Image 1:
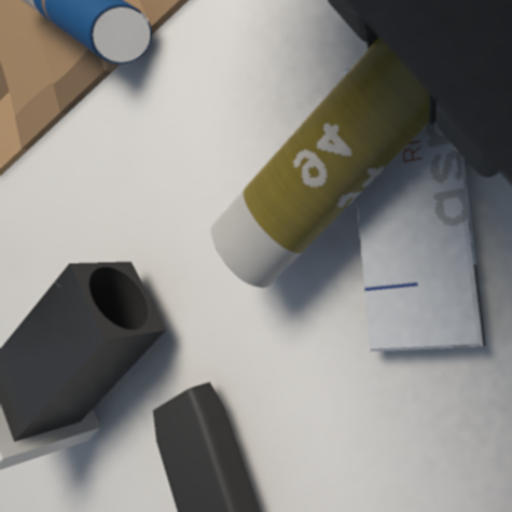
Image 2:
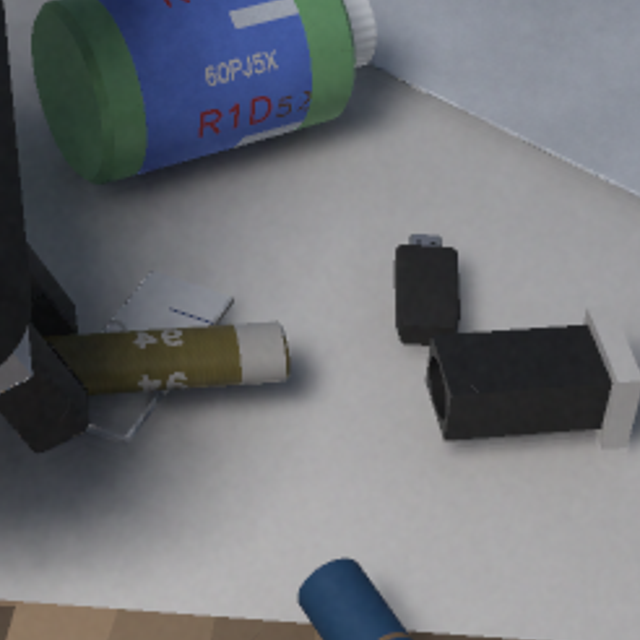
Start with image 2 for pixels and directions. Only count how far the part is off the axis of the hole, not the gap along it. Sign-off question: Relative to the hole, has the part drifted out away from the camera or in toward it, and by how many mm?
Out away from the camera, 10.5 mm
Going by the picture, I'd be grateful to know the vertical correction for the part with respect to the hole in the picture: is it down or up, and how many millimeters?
Down, 10.6 mm
